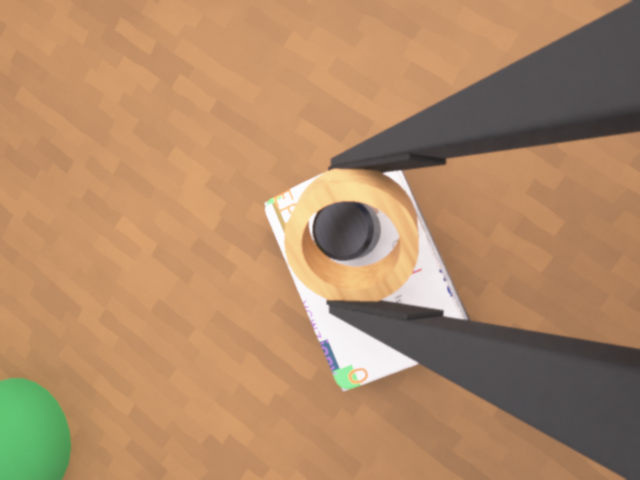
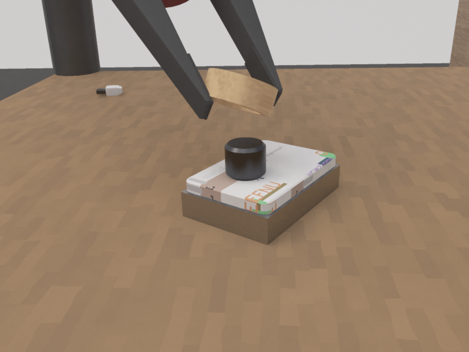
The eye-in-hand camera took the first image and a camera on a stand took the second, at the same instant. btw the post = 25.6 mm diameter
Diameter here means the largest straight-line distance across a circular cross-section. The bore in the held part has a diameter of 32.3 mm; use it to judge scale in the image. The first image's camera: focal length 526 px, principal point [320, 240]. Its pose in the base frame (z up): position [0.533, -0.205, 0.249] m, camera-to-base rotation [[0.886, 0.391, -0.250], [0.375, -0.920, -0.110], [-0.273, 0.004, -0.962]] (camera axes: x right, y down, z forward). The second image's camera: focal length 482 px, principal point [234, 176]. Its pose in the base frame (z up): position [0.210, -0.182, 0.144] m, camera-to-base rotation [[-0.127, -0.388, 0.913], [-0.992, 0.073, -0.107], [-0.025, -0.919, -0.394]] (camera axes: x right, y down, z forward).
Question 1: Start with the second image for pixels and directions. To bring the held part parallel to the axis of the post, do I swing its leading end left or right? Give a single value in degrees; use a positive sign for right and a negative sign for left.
18

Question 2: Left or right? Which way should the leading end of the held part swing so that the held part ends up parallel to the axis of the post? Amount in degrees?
right, 18 degrees

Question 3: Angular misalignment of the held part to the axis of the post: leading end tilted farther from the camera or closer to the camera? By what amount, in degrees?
closer, 19 degrees

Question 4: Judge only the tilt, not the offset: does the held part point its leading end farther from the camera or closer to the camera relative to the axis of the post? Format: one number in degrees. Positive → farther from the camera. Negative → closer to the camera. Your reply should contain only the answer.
-19

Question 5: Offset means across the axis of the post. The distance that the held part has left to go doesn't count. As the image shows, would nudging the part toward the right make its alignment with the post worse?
No

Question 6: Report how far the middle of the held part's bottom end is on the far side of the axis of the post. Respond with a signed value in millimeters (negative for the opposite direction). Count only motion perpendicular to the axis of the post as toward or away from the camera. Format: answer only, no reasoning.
8.1

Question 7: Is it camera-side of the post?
No.
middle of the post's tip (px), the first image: [341, 229]
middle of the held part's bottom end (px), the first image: [354, 226]
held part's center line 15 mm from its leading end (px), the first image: [350, 244]
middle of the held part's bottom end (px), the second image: [235, 106]
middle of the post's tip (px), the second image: [245, 142]
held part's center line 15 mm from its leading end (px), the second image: [242, 82]
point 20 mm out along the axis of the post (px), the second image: [244, 111]
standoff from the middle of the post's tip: 20.8 mm
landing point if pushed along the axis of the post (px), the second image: [236, 138]
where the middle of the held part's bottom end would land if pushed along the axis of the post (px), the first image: [365, 227]

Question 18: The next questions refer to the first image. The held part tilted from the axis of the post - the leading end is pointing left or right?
left

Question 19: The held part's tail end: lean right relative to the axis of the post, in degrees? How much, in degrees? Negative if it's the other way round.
6
